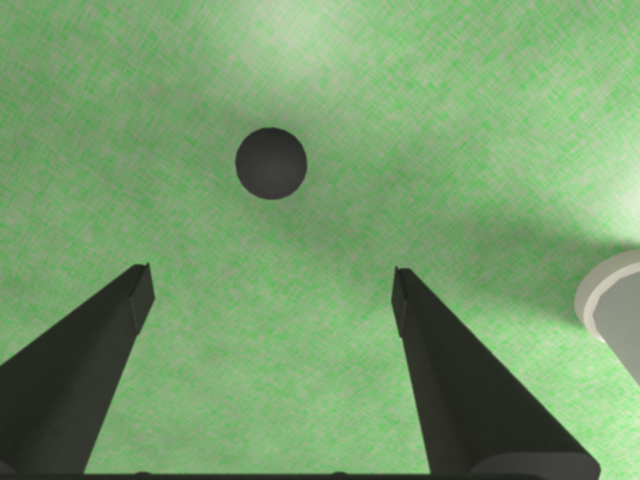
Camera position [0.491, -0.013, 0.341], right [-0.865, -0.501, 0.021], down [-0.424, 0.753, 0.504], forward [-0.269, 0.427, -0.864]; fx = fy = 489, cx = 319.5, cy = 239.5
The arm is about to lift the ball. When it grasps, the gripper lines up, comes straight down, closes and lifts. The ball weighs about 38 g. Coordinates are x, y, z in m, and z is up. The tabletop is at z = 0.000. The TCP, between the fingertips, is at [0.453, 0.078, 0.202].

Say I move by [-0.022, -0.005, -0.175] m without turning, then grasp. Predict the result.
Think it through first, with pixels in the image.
Open fingertips: [259, 136] and [384, 139]
Their height above the table: 0.027 m
Way in: a finger hits the ball at [256, 155].
Answer: A finger hits the ball on the way in.

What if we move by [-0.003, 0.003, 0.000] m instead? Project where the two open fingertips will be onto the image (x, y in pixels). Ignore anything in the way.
[158, 289] and [395, 292]

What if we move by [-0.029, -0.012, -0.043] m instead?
[256, 230] and [449, 234]

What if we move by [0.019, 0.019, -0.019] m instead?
[102, 267] and [318, 270]

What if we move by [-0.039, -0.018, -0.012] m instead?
[278, 267] and [499, 271]
